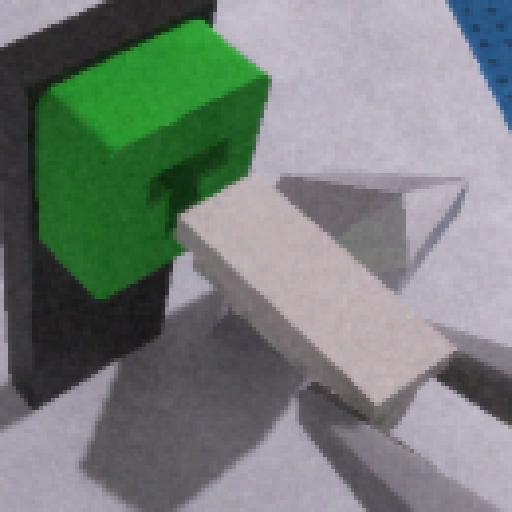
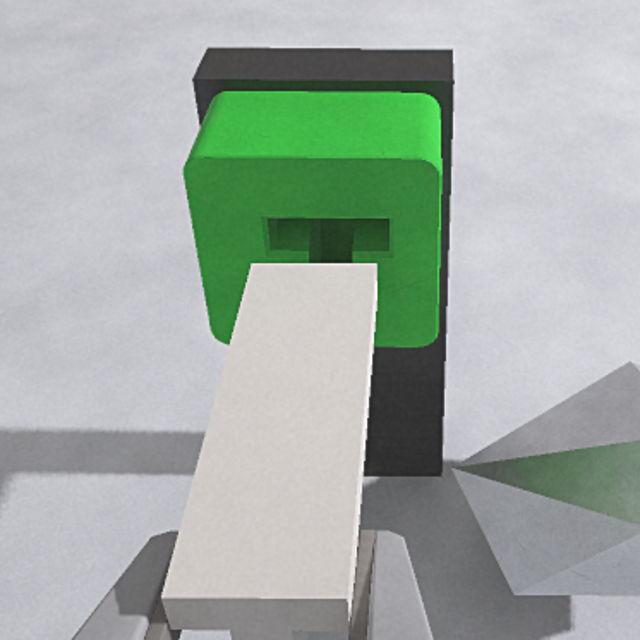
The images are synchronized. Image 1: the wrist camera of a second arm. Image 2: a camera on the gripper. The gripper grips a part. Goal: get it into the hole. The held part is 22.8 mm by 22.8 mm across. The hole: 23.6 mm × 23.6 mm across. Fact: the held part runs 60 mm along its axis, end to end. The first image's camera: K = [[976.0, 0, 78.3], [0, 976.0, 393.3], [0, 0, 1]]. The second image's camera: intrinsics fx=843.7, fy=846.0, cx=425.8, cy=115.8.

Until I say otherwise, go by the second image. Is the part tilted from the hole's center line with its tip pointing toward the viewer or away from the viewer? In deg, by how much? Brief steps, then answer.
If it were straight, the part would be seen about 45° from end-on
It's seen about 45° from end-on
Its tail end leans 45 - 45 = 0°
=> 0 degrees

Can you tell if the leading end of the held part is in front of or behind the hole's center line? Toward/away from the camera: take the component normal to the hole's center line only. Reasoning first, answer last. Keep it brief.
The second image: tip at x=318, y=308, hole at x=330, y=267
The first image: tip at x=210, y=228, hole at x=186, y=196
Let g be the gap along the axis, d the offset away from the second image's camera, and s the offset to the right in the second image
s ≈ -1.2 mm
In the second image it looks 7.9 mm out along the axis: 0.68 g + 0.74 d = 7.9
In the first image it looks 1.5 mm across the axis (down is positive): 0.71 d - 0.7 s = 1.5
Solving: g = 10.6 mm, d = 0.9 mm
=> Behind

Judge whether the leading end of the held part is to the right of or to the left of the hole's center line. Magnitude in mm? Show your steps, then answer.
Tip at x=318, y=308, hole at x=330, y=267
Gap along the axis ≈ 10.7 mm
Pushed straight in, it lands at x=324, y=269
Its miss has a component of 6.1 px to the left
Scale that way ≈ 5.01 px/mm
Offset = 6.1 / 5.01 = 1.2 mm
=> Left, 1.2 mm

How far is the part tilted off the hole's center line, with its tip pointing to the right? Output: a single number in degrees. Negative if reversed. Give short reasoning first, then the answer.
Tip at x=318, y=308
50 mm back along its center line: x=276, y=567
If it were straight, that would be at x=278, y=568
The difference has a component of 2.1 px to the left
At about 7.2 px/mm, that's 2.1 / 7.2 = 0.3 mm
Its tail end leans asin(0.3 / 50) = 0° that way
=> 0
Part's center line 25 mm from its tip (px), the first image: x=284, y=296
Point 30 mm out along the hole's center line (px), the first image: x=272, y=275
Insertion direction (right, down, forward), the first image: [-0.60, -0.68, 0.42]
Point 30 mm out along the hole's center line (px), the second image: x=313, y=388
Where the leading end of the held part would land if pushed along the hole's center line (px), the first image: x=181, y=200
